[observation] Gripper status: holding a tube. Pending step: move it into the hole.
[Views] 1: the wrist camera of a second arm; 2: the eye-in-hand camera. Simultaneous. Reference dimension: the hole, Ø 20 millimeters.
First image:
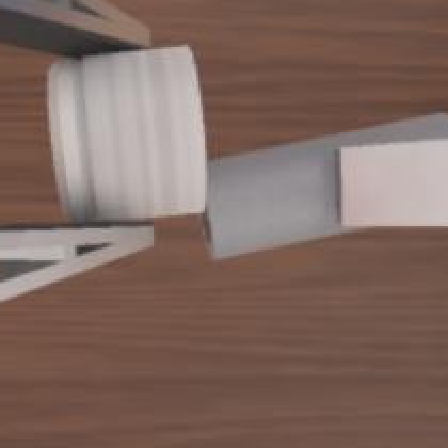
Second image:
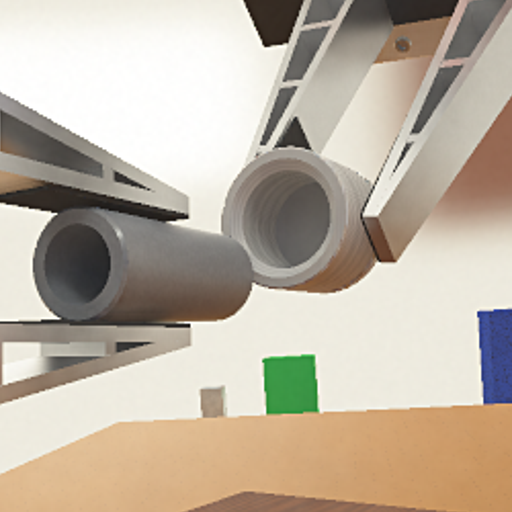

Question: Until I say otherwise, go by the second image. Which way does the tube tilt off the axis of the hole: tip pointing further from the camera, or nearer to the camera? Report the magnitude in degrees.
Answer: further, 5.8°
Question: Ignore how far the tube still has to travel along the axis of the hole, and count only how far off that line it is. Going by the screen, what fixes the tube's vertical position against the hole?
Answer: Bring it higher
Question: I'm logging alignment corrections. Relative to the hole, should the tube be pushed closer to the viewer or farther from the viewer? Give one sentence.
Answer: It should be pushed closer to the viewer.
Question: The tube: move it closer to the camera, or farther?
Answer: Closer
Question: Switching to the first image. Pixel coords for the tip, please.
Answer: [203, 211]
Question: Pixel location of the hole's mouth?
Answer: [195, 129]
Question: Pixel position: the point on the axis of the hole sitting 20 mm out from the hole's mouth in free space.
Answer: [309, 118]
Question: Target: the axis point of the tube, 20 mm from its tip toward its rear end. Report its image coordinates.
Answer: [306, 190]
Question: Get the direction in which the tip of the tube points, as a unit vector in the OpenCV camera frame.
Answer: [-0.98, 0.20, -0.01]
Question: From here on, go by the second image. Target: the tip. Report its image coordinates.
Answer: [213, 277]
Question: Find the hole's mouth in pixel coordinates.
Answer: [280, 218]
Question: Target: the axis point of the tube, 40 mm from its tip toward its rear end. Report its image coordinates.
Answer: [107, 267]
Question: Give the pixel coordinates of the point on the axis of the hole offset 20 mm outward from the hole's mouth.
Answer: [230, 205]
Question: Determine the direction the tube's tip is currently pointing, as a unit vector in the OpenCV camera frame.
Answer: [0.47, -0.04, 0.88]
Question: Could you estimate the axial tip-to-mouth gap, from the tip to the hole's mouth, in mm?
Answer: 1 mm
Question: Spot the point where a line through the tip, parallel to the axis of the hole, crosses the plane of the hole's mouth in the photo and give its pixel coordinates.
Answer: [215, 277]
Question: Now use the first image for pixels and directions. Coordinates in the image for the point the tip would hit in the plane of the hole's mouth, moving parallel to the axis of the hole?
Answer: [197, 212]
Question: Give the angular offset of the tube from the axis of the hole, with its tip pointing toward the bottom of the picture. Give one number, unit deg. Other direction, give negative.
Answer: 5.7
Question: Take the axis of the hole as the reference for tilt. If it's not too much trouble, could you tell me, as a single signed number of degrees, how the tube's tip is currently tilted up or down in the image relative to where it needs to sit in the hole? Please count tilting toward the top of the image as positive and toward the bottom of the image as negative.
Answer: -5.7°
